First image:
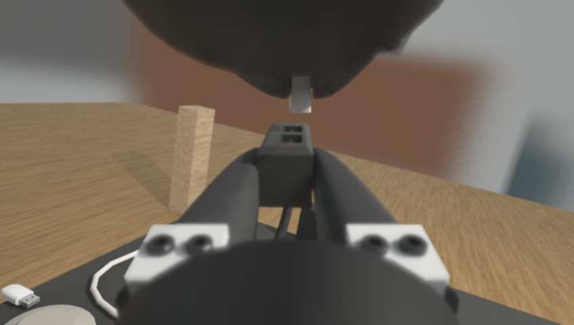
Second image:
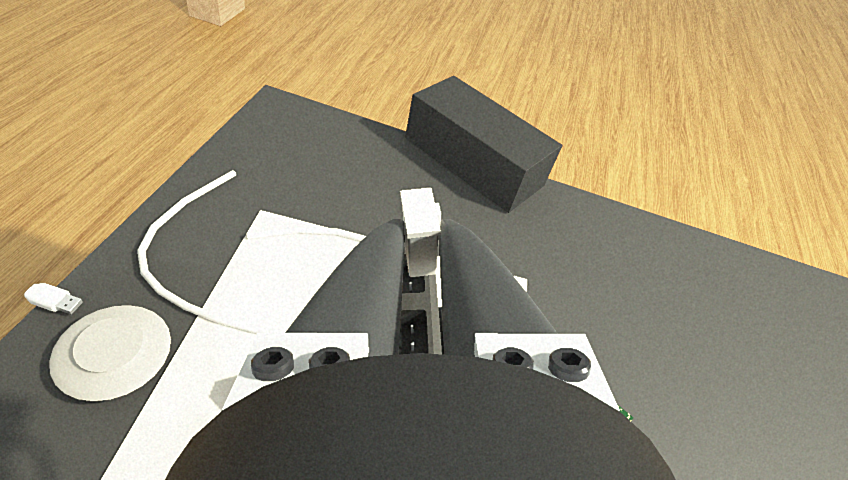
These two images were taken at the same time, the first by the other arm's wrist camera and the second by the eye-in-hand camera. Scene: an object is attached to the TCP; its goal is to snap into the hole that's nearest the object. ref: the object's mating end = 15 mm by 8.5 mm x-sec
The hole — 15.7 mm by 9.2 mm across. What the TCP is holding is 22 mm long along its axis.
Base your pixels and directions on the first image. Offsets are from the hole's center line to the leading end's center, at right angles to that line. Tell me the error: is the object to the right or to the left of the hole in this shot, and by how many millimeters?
To the right, 3.2 millimeters
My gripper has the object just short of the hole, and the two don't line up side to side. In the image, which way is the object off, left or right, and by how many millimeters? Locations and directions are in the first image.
Right, 3.2 mm
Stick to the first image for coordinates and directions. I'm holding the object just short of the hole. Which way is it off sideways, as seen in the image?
Right.
